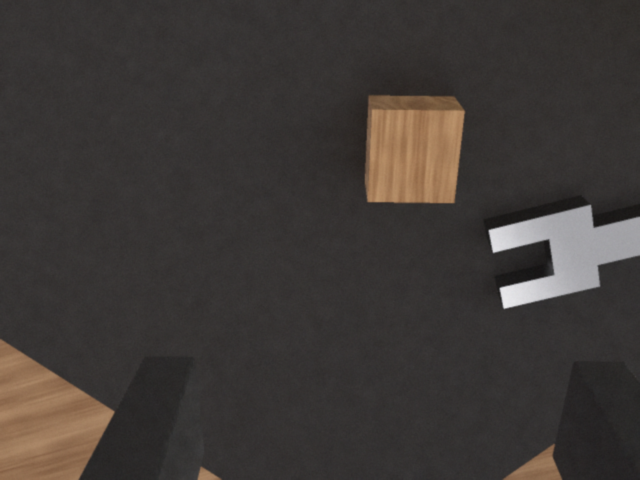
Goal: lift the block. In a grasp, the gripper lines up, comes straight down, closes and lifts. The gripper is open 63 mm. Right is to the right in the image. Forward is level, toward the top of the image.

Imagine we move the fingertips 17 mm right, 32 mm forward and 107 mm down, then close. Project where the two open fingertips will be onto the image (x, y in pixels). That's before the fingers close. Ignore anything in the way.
[311, 83] and [520, 85]

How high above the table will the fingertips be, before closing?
9 mm

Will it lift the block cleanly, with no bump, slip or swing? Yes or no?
Yes

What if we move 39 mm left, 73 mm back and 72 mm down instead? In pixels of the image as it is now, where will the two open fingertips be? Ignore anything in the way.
[138, 430] and [331, 432]

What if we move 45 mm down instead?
[233, 279] and [499, 281]

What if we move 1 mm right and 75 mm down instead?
[251, 225] and [476, 227]

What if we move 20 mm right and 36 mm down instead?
[317, 299] and [599, 302]
